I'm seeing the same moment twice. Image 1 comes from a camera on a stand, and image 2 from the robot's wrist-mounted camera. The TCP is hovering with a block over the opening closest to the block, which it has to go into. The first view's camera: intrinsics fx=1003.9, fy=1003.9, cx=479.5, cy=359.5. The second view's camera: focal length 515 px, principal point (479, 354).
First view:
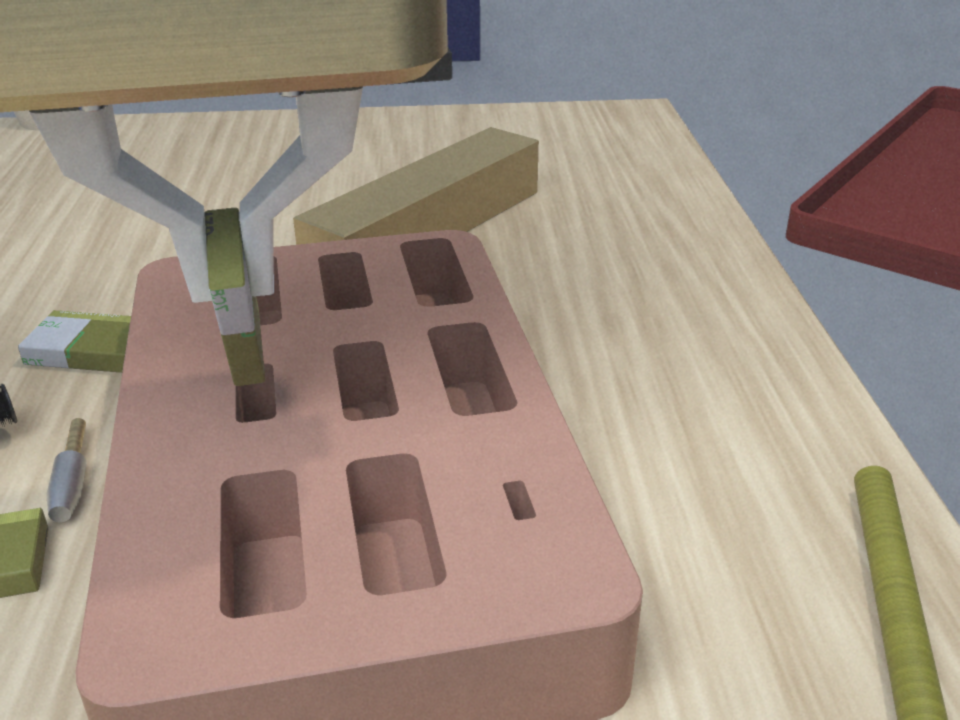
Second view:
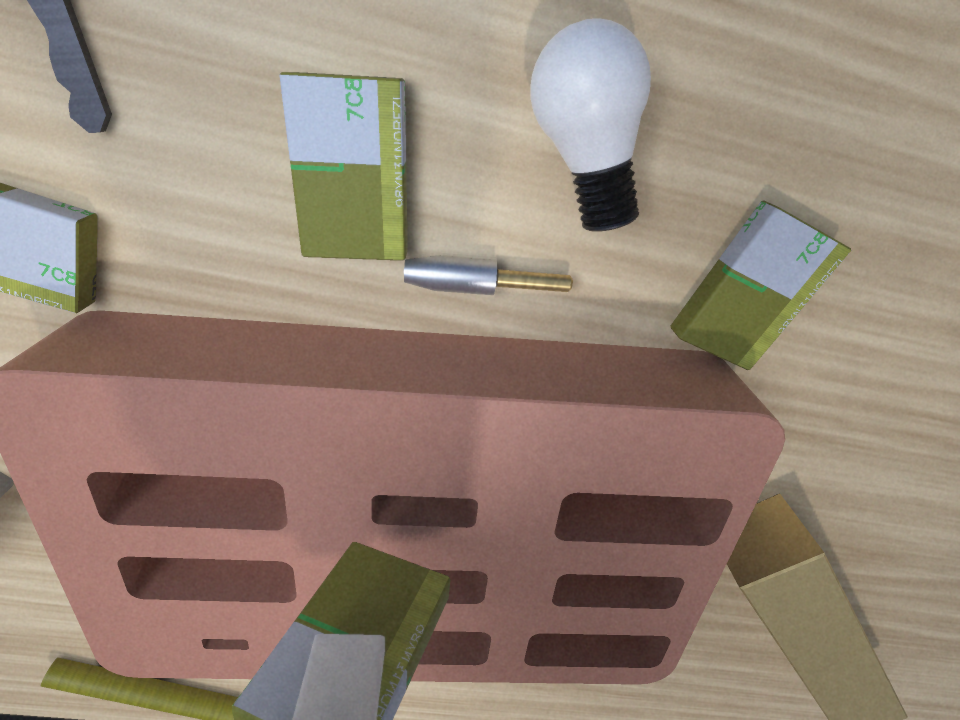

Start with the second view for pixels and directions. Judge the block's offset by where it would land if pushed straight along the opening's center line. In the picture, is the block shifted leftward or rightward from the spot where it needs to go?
It's shifted leftward.
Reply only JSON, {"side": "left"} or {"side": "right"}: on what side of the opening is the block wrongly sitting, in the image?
{"side": "left"}
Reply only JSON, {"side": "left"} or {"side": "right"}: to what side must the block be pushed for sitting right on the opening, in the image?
{"side": "right"}
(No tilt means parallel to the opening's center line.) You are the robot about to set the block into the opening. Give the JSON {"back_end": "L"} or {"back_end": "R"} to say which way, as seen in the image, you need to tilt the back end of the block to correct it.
{"back_end": "R"}
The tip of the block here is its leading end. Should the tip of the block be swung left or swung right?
It should be swung left.
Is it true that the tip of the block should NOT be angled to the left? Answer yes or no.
no
